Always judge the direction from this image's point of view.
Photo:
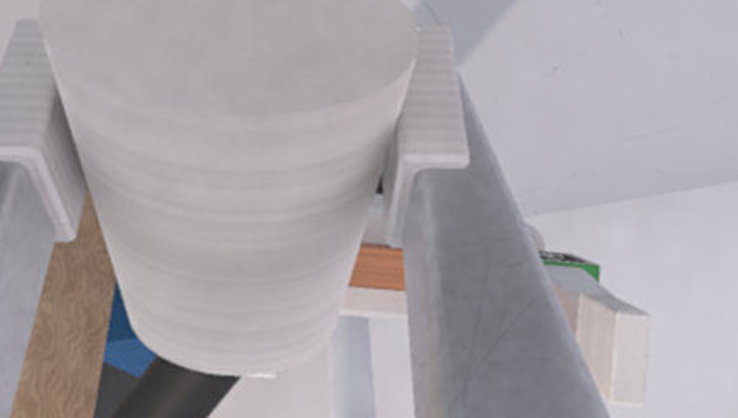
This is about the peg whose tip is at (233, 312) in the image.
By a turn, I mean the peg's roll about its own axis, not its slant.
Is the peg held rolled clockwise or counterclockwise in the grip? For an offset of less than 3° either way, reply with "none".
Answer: none
